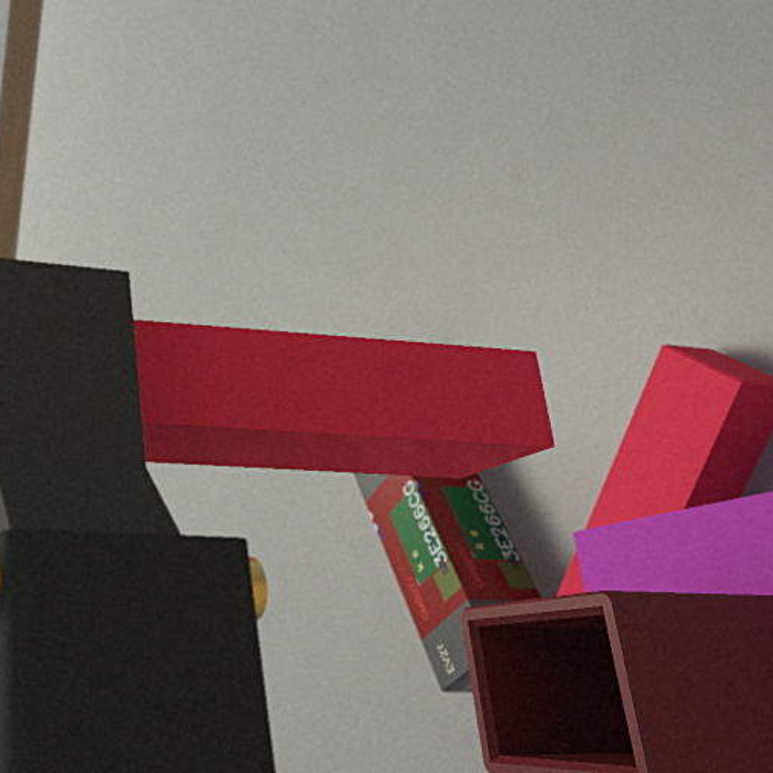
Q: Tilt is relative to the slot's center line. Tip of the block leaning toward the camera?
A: Yes
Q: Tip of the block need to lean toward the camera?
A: No
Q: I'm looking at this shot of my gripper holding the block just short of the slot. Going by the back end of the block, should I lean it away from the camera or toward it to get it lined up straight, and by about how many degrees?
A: Toward the camera, 2.7°
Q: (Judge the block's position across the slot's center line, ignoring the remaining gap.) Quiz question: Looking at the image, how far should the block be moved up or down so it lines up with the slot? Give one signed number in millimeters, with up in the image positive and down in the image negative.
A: -31.2 mm
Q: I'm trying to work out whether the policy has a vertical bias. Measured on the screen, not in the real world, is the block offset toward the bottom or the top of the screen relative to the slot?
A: Top
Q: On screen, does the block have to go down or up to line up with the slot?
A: Down
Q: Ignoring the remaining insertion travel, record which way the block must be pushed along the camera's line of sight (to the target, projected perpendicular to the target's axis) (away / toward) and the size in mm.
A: Away, 9.7 mm
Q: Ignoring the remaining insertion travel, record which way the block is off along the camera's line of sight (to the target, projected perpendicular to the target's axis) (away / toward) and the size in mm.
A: Toward, 9.7 mm
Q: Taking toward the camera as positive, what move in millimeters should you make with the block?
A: -9.7 mm
